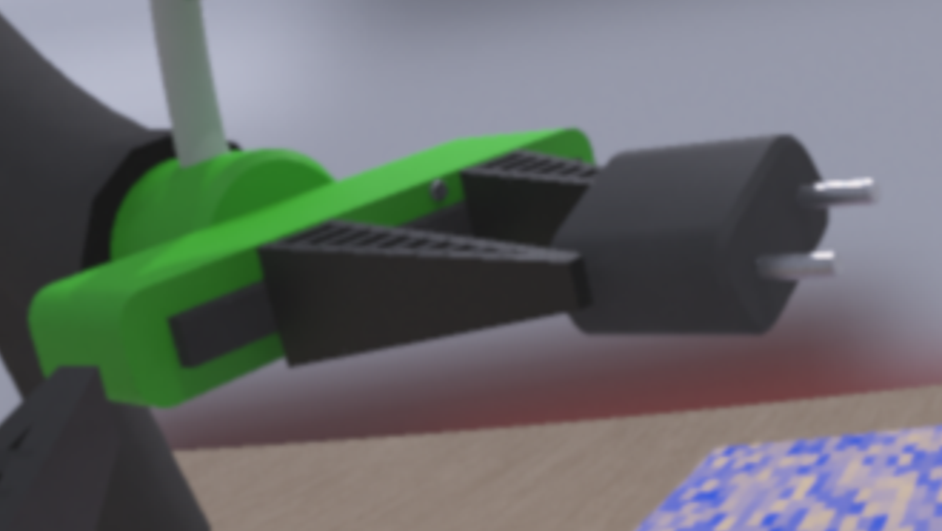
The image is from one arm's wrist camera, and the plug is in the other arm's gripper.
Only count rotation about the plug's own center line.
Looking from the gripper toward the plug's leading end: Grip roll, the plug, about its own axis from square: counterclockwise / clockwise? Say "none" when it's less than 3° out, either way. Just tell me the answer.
Clockwise
